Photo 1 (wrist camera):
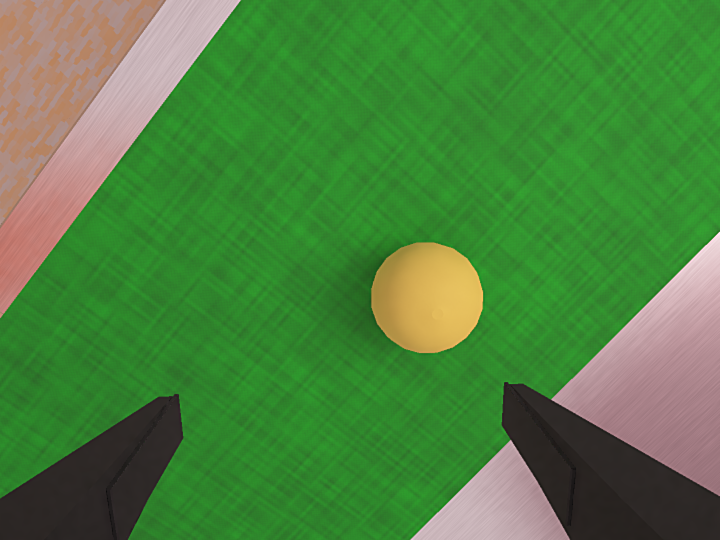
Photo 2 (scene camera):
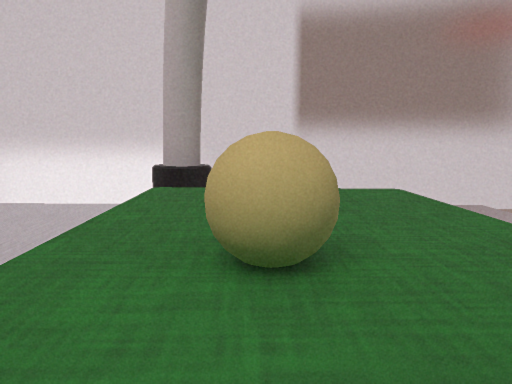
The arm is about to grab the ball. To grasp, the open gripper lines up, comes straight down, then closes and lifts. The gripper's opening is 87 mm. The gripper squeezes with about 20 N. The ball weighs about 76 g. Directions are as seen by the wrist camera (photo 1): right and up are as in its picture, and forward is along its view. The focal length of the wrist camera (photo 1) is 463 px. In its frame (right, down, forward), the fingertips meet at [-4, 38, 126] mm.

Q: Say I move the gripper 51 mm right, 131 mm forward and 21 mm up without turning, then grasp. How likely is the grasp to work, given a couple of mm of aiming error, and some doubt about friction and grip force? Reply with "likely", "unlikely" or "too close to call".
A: likely

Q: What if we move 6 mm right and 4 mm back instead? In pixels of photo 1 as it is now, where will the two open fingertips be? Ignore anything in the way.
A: [199, 420] and [530, 407]

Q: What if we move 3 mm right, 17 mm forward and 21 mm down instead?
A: [213, 466] and [496, 454]
